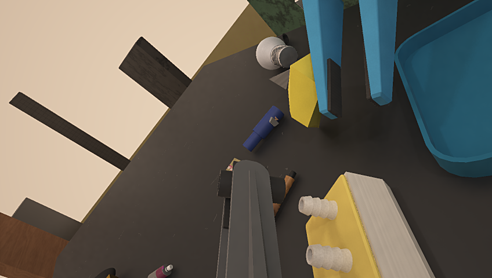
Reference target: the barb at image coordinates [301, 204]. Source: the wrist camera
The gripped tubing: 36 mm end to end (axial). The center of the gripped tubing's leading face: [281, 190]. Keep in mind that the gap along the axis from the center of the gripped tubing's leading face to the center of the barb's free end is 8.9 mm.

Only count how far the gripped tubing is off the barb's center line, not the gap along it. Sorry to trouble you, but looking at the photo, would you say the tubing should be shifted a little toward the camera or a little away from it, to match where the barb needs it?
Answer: toward
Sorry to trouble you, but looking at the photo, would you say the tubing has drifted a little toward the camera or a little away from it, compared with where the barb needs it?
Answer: away
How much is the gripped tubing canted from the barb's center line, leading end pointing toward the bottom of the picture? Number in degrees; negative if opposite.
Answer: -4
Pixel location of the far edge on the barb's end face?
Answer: [298, 203]
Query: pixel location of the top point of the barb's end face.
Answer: [302, 196]
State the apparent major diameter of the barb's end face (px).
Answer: 16
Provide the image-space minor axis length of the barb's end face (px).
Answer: 6
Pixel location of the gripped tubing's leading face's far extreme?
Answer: [278, 190]
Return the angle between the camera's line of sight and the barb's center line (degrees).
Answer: 68
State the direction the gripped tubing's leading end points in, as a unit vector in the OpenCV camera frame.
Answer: [0.98, 0.14, 0.13]
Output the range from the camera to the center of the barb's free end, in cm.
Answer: 15.4 cm
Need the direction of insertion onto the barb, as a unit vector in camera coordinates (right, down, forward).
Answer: [0.97, 0.21, 0.14]
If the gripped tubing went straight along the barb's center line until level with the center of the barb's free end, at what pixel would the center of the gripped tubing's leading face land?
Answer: [296, 193]
